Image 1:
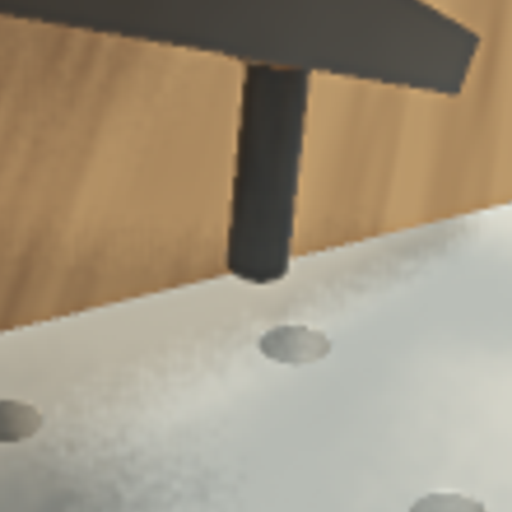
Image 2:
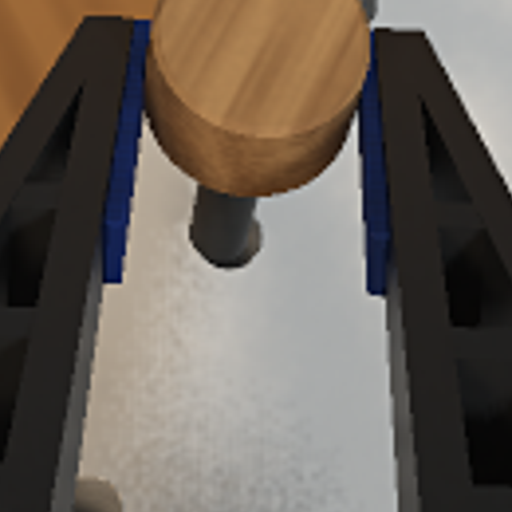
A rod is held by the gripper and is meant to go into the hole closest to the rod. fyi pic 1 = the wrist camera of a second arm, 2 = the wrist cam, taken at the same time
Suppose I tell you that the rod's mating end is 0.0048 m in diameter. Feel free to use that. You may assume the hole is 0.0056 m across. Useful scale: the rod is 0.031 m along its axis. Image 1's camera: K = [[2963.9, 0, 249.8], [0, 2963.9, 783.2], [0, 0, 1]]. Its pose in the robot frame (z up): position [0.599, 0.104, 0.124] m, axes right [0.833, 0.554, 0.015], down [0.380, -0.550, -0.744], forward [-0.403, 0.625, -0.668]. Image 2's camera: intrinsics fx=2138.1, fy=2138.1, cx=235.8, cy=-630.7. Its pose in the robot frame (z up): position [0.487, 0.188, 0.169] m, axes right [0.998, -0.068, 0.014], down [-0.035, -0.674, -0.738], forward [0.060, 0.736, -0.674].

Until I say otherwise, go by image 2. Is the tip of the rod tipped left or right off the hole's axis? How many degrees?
left, 5 degrees
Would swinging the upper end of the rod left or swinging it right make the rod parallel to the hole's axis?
left
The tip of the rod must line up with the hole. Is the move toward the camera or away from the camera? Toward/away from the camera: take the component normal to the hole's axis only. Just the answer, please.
away
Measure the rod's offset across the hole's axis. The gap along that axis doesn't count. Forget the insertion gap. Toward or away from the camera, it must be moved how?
Away from the camera
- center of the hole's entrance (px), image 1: [294, 343]
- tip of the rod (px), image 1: [257, 264]
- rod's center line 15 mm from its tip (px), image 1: [275, 94]
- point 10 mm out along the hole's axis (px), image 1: [298, 233]
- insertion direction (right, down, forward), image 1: [-0.02, 0.74, 0.67]
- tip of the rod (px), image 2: [218, 233]
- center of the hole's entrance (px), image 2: [228, 235]
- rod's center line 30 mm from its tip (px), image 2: [260, 38]
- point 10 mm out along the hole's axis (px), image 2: [229, 178]
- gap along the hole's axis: 8.9 mm
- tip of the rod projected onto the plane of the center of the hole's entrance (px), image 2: [217, 282]
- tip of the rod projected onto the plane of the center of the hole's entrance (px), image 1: [255, 361]
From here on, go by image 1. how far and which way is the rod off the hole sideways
3.1 mm left
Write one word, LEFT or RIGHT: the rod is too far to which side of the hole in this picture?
LEFT
